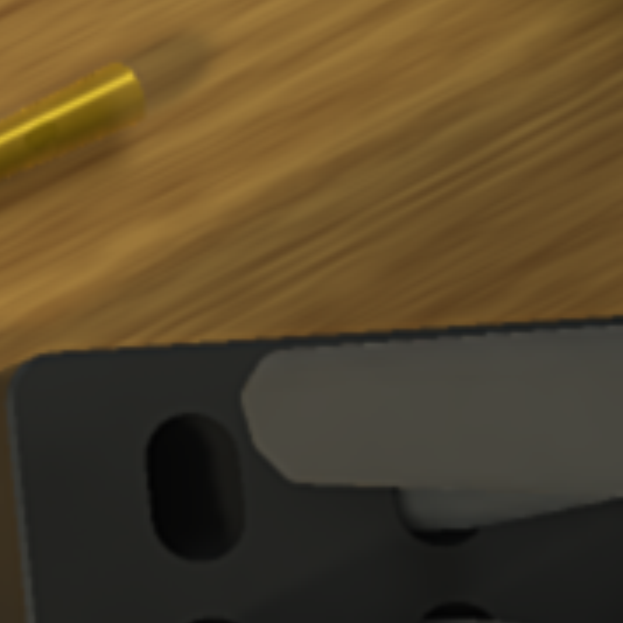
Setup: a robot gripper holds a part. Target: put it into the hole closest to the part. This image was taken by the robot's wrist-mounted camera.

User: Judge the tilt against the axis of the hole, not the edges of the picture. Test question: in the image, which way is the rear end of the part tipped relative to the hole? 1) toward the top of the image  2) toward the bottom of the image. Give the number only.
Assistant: 2
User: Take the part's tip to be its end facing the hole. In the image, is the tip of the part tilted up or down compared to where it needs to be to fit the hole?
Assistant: up
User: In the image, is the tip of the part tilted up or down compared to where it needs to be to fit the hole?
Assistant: up
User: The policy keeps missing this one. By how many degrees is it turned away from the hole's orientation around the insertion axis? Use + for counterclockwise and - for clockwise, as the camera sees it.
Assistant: 15°
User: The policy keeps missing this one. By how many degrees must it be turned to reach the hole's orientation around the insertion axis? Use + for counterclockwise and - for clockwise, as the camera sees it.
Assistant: -15°
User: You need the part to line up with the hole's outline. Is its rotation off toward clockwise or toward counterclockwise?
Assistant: It's off toward counterclockwise.
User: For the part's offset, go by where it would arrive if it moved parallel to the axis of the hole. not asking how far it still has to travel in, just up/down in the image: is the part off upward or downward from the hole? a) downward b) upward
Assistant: b
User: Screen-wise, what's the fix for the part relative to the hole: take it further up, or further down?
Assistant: Take it further down on the screen.
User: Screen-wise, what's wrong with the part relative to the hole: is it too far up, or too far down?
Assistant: It's too far up on the screen.
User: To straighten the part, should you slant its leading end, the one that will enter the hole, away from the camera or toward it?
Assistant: away
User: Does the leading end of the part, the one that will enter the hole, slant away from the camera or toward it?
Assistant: toward
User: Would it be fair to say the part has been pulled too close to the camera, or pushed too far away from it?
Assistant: pulled
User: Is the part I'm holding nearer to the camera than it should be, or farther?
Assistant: It's nearer than it should be.
